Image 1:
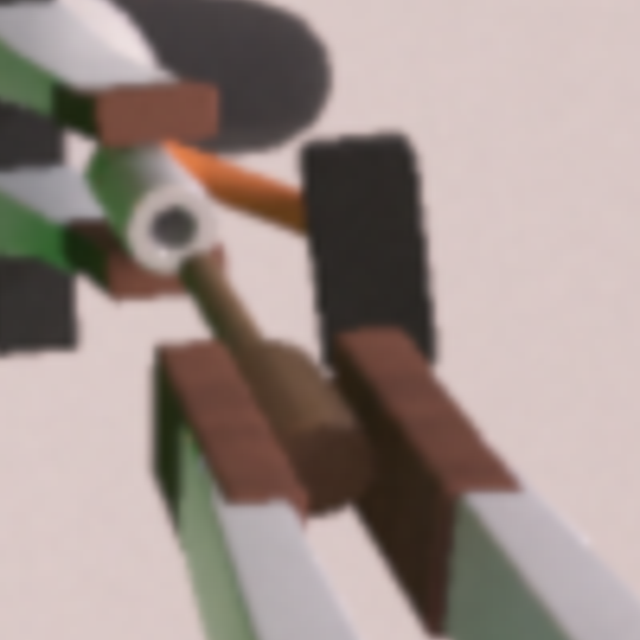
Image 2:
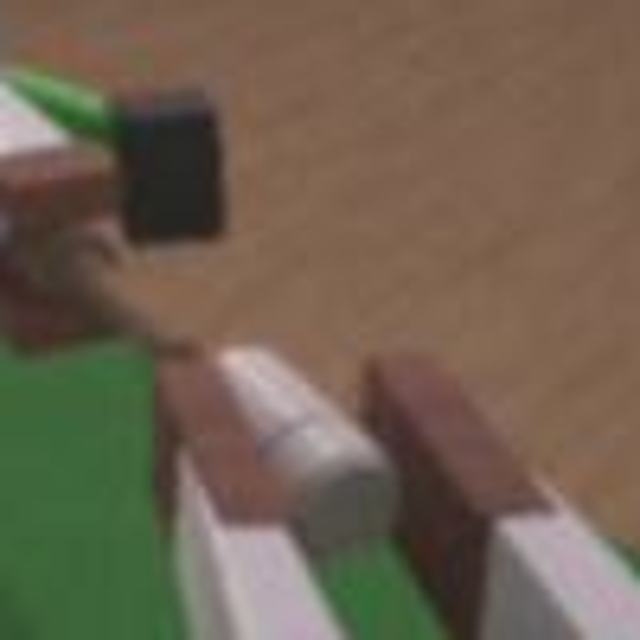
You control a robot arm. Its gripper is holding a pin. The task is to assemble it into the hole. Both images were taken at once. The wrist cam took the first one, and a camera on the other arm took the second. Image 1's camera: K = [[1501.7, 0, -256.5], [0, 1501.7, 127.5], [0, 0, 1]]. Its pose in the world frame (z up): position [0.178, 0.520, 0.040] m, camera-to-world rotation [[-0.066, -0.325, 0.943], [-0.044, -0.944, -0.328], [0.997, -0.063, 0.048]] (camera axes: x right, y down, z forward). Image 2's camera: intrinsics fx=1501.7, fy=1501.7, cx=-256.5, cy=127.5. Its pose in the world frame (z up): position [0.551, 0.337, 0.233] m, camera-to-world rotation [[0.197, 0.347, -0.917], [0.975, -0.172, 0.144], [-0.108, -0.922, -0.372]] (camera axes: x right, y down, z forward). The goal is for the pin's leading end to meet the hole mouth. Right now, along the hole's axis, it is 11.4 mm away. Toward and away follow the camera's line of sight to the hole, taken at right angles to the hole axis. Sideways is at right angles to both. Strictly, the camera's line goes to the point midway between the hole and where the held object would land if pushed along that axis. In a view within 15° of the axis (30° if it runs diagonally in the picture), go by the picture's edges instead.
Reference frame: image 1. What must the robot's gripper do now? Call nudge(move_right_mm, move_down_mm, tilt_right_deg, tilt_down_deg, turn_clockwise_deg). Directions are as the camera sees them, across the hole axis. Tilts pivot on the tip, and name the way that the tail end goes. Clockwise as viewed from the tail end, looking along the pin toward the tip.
nudge(-0.1, -1.4, 4, 0, 0)
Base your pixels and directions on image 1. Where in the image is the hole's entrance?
[173, 229]
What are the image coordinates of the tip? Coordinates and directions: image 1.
[196, 267]
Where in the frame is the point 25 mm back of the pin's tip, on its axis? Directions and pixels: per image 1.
[241, 343]
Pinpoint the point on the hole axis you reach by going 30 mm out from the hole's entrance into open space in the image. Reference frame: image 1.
[239, 313]
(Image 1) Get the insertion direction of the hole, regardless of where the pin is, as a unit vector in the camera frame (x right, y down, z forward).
[-0.04, -0.33, 0.94]
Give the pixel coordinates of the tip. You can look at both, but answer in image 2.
[185, 359]
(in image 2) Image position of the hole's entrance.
[234, 397]
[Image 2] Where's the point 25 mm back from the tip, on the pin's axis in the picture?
[111, 295]
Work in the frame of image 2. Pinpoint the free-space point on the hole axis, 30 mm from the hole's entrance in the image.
[136, 300]
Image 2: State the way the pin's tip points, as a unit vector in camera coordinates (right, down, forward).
[0.18, 0.25, -0.95]
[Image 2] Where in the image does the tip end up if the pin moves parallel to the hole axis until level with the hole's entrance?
[224, 399]
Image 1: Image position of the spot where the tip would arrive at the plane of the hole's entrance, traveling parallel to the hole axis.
[173, 237]
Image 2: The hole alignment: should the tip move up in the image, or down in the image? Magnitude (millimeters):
up, 1.1 mm
